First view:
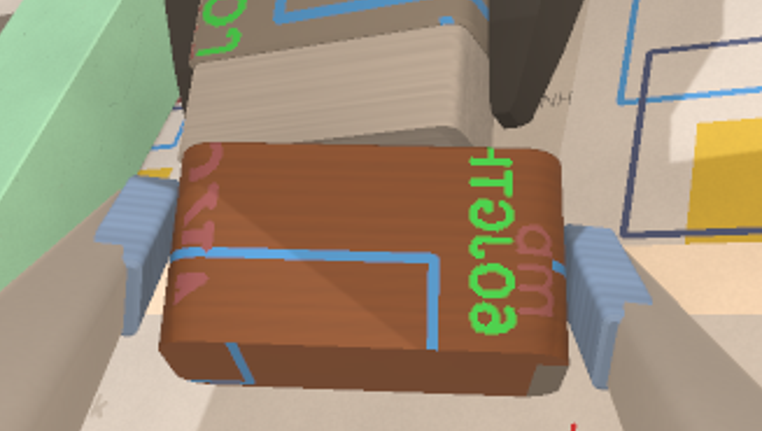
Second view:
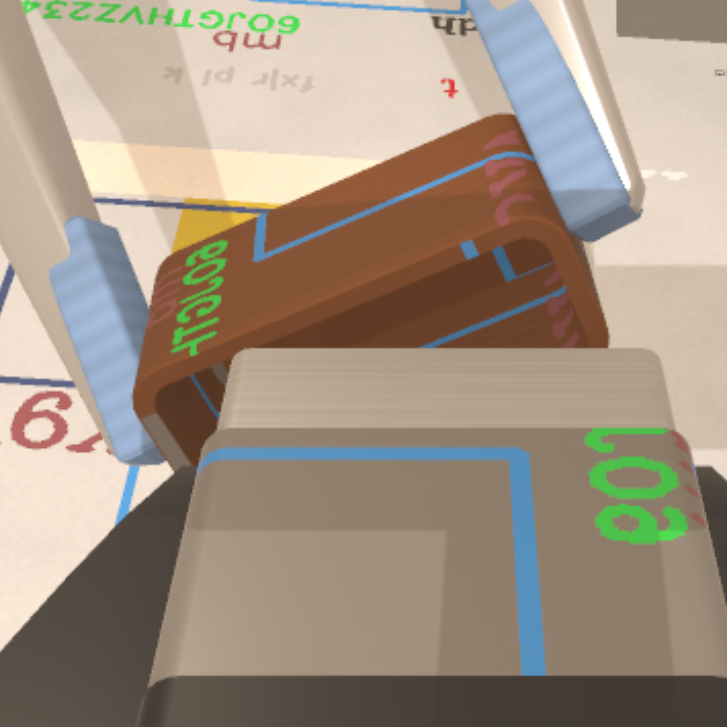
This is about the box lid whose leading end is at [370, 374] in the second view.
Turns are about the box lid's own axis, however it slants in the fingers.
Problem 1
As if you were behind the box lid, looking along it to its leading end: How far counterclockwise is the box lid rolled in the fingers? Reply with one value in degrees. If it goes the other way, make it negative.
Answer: 6.8

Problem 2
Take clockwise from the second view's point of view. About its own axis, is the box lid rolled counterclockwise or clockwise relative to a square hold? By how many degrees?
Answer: 6.8° clockwise

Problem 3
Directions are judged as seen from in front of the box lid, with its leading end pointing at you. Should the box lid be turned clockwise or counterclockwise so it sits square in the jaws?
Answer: Counterclockwise

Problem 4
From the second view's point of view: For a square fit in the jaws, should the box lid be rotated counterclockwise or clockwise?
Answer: Counterclockwise
